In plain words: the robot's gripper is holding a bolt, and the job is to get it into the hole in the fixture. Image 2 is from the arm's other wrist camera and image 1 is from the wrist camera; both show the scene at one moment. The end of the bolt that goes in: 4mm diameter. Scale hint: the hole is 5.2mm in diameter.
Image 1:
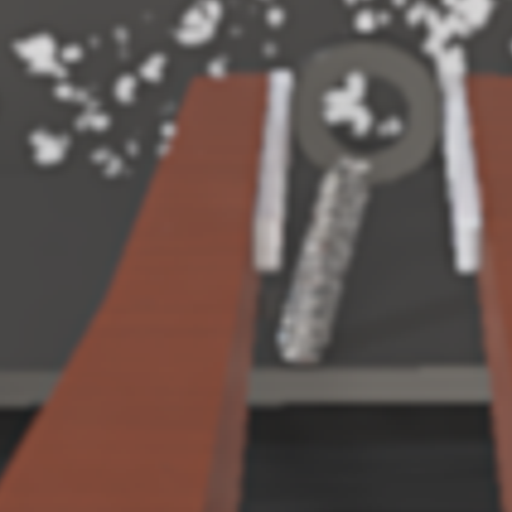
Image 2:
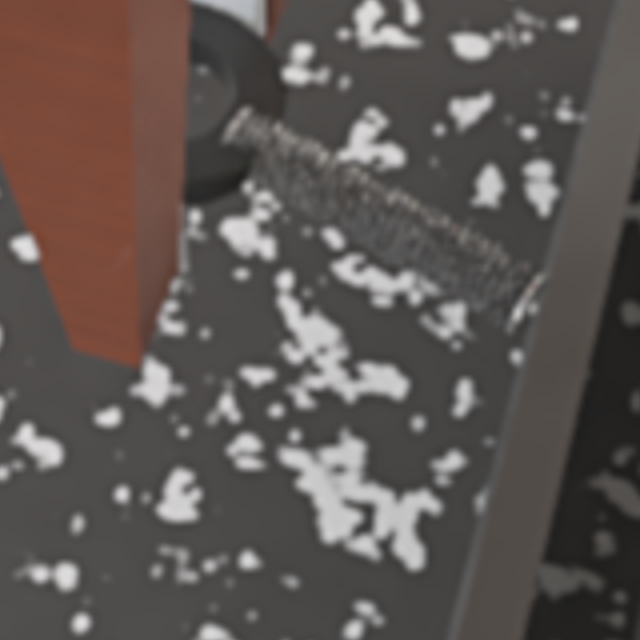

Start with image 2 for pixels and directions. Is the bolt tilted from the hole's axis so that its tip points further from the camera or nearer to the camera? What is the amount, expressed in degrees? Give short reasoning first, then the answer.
If it were straight, the bolt would be seen about 90° from end-on
It's seen about 94° from end-on
Its back end leans 94 - 90 = 4° further from the camera, so its tip points nearer to the camera
=> 4° nearer
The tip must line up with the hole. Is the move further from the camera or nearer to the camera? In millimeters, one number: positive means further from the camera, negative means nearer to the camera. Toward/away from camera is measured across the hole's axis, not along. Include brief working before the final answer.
Image 2: tip at [529, 304], hole at [506, 432]
Image 1: tip at [300, 349], hole at [268, 304]
Let g be the gap along the axis, d the offset away from image 2's camera, and s the offset downward in image 2
s ≈ -7.5 mm
In image 2 it looks 0.6 mm out along the axis: 1.0 g + 0.01 d = 0.6
In image 1 it looks 2.6 mm across the axis (right is positive): 0.54 d - 0.84 s = 2.6
Solving: g = 0.7 mm, d = -6.9 mm
=> 6.9
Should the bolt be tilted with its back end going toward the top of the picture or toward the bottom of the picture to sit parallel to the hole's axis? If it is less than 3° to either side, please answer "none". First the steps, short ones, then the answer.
Tip at [529, 304]
20 mm back along its center line: [230, 133]
If it were straight, that would be at [189, 220]
The difference has a component of 96.1 px toward the top of the picture
At about 17.25 px/mm, that's 96.1 / 17.25 = 5.6 mm
Its back end leans asin(5.6 / 20) = 16° that way, so its tip points toward the bottom of the picture
=> Down
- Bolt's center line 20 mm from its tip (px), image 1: [355, 150]
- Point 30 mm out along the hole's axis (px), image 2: [41, 311]
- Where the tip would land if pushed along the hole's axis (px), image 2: [541, 307]
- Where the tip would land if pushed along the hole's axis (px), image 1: [300, 356]
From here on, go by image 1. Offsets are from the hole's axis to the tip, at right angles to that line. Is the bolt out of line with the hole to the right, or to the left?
right
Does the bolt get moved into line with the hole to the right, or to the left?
left
